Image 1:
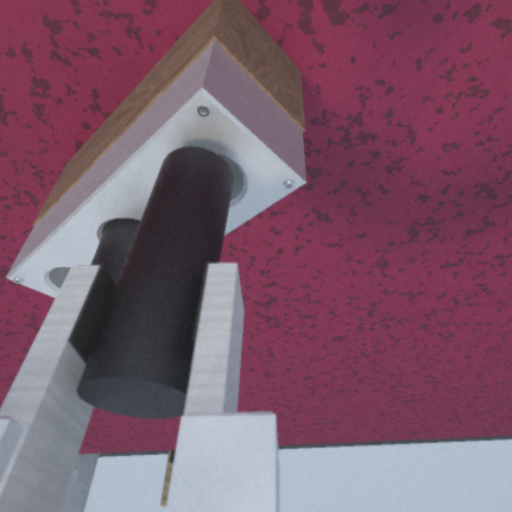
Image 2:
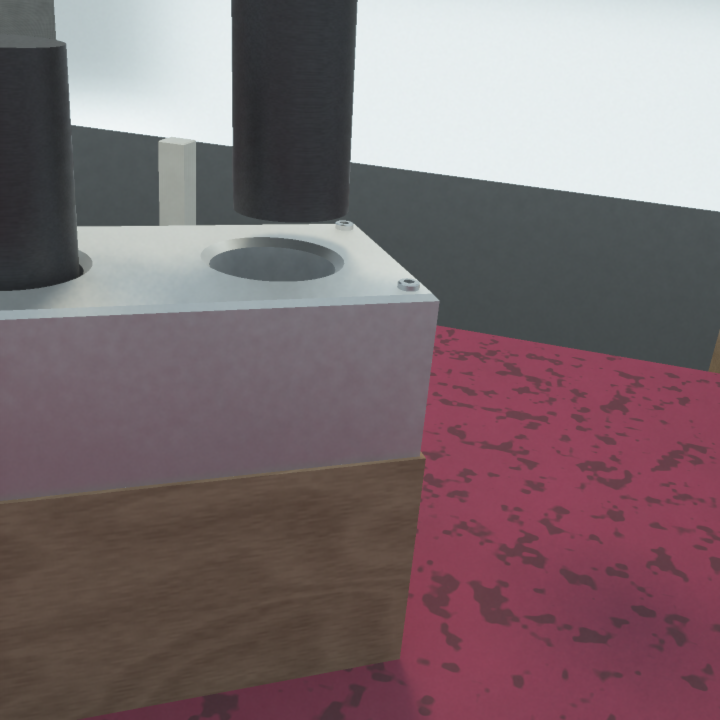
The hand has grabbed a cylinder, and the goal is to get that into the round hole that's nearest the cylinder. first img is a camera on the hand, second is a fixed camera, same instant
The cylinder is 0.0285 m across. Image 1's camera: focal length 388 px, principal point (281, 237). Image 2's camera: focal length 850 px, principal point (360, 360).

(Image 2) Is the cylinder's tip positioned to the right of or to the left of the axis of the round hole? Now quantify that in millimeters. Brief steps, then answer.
Tip at (291, 208), round hole at (273, 257)
Gap along the axis ≈ 9.5 mm
Pushed straight in, it lands at (289, 245)
Its miss has a component of 15.6 px right
Scale that way ≈ 4.07 px/mm
Offset = 15.6 / 4.07 = 3.8 mm
Answer: Right, 3.8 mm
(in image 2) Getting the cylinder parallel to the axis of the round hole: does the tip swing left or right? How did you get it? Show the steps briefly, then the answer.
Tip at (291, 208)
30 mm back along its center line: (293, 81)
If it were straight, that would be at (297, 82)
The difference has a component of 3.8 px left
At about 4.29 px/mm, that's 3.8 / 4.29 = 0.9 mm
Its back end leans asin(0.9 / 30) = 2° that way, so its tip points right
Answer: Left
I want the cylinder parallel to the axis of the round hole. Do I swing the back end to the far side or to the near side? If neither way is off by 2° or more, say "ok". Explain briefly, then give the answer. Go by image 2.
If it were straight, the cylinder would be seen about 76° from end-on
It's seen about 77° from end-on
Its back end leans 77 - 76 = 1° to the far side, so its tip points to the near side
Answer: ok
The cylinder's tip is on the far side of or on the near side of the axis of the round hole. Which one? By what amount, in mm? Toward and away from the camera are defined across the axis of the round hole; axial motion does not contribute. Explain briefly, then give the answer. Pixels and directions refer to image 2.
Image 2: tip at (291, 208), round hole at (273, 257)
Image 1: tip at (197, 176), round hole at (208, 182)
Let g be the gap along the axis, d the offset away from image 2's camera, and s the offset to the right in image 2
s ≈ 3.8 mm
In image 2 it looks 12.3 mm out along the axis: 0.95 g + 0.31 d = 12.3
In image 1 it looks -1.6 mm out along the axis: 0.67 g - 0.55 d - 0.5 s = -1.6
Solving: g = 9.4 mm, d = 10.9 mm
Answer: Far side, 10.9 mm
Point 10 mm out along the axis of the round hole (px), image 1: (205, 198)
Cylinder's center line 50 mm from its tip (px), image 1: (170, 279)
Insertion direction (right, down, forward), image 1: [-0.01, -0.75, 0.66]
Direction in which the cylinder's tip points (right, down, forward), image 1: [0.03, -0.75, 0.66]
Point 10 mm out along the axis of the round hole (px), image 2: (274, 217)
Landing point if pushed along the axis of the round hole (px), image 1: (201, 161)
